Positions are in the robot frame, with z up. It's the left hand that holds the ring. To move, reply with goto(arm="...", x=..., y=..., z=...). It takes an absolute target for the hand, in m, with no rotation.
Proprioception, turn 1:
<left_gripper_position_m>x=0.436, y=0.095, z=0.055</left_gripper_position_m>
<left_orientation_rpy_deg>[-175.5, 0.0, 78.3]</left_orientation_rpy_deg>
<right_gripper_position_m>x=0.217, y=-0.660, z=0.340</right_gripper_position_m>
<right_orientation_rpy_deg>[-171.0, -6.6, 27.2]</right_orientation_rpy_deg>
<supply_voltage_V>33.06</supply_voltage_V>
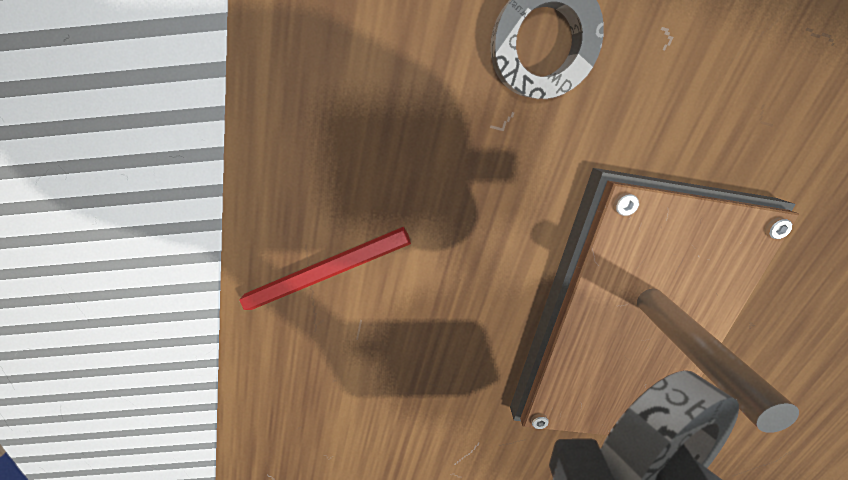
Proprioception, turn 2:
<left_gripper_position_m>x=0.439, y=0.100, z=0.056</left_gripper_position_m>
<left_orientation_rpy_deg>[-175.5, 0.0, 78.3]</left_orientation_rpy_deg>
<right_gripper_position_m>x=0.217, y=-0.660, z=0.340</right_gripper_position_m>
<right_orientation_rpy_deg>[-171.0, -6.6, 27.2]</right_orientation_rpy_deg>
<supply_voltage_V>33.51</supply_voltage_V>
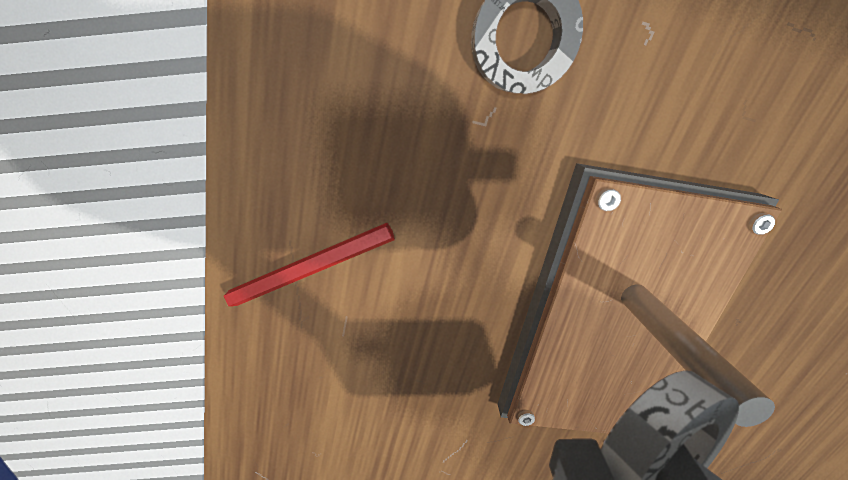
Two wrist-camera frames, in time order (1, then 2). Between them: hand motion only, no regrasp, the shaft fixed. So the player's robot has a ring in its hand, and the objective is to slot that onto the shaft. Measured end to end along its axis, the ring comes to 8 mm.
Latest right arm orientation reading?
[-171.0, -6.6, 27.2]
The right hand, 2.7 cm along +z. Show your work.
Now at x=0.217, y=-0.660, z=0.340
Move by x=0.000, y=0.000, z=0.027
x: 0.217 + 0.000 = 0.217
y: -0.660 + 0.000 = -0.660
z: 0.340 + 0.027 = 0.367
=> goto(arm="right", x=0.217, y=-0.660, z=0.367)
